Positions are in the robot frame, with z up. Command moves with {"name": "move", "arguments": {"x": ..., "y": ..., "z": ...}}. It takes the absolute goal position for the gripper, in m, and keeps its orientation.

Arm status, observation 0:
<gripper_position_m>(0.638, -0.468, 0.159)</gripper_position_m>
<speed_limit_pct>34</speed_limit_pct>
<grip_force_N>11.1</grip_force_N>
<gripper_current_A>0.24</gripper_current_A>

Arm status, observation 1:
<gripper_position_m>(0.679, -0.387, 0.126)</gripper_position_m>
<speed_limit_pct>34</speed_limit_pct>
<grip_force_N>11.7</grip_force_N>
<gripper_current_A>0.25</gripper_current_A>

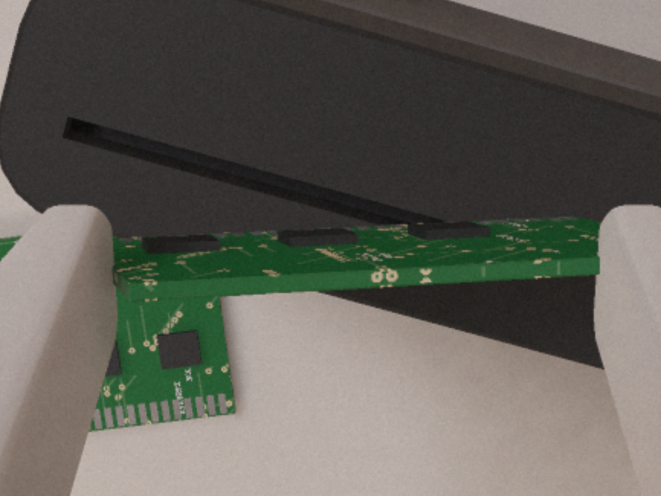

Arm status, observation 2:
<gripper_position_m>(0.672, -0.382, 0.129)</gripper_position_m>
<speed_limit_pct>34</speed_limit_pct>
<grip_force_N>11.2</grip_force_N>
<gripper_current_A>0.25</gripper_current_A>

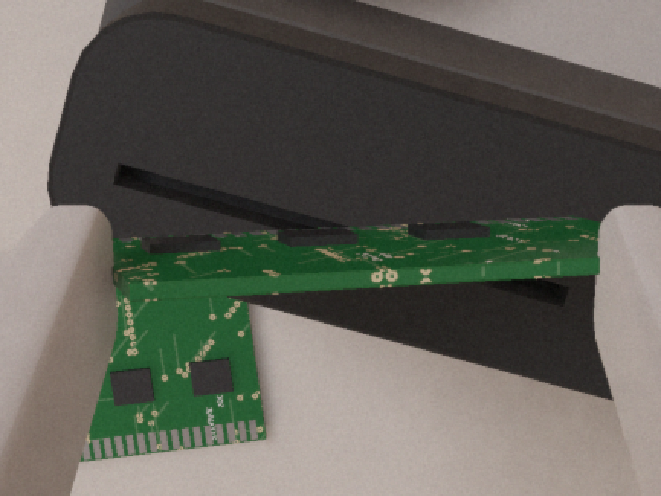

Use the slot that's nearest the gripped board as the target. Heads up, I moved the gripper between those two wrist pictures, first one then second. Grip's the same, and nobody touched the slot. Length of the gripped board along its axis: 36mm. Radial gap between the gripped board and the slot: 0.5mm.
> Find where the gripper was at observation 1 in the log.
(0.679, -0.387, 0.126)

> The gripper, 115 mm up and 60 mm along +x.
{"name": "move", "arguments": {"x": 0.732, "y": -0.382, "z": 0.244}}

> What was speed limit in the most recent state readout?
34%
